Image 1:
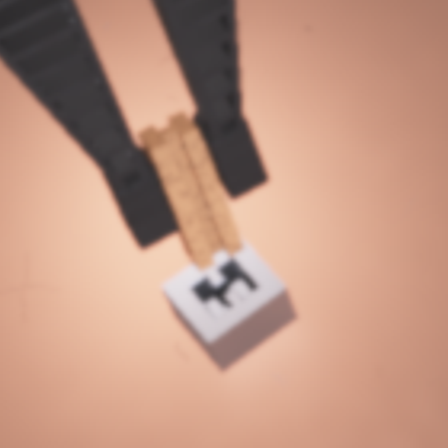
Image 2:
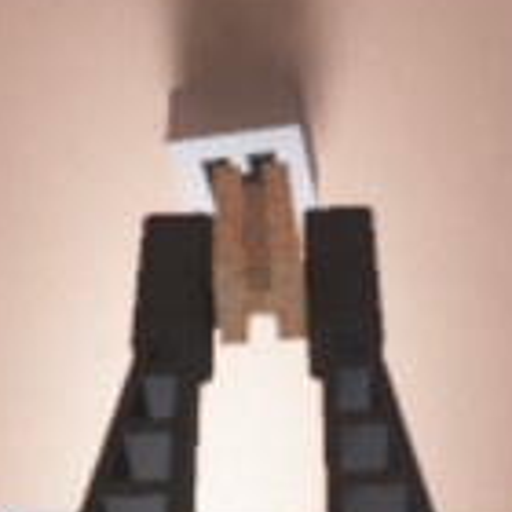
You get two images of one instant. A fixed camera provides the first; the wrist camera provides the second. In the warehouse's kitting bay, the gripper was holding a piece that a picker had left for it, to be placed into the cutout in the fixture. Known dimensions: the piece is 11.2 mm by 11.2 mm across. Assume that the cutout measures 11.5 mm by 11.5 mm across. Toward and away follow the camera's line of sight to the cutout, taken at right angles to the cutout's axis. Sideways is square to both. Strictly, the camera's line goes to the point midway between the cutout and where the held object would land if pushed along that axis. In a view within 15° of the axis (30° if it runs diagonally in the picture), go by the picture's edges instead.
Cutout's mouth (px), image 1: [223, 286]
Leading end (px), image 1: [215, 250]
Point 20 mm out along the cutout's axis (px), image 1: [203, 238]
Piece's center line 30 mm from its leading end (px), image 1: [173, 144]
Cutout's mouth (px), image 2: [244, 182]
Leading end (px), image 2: [254, 197]
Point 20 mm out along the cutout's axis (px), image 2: [243, 277]
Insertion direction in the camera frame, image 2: [-0.04, -0.71, 0.70]
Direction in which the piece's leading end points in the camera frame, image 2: [-0.08, -0.39, 0.92]
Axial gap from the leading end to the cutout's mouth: 8 mm
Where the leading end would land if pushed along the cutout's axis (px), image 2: [254, 162]
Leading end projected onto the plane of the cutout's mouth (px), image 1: [222, 269]
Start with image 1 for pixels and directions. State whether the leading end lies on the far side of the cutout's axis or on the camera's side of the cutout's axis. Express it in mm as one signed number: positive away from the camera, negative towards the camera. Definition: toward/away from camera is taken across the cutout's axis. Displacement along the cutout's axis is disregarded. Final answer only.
5
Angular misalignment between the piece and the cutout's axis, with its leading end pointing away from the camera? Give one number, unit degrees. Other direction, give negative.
-23
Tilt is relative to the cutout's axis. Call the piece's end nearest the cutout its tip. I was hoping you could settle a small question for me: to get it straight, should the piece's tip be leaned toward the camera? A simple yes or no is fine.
No
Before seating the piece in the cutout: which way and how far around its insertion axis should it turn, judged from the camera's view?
counterclockwise 8°
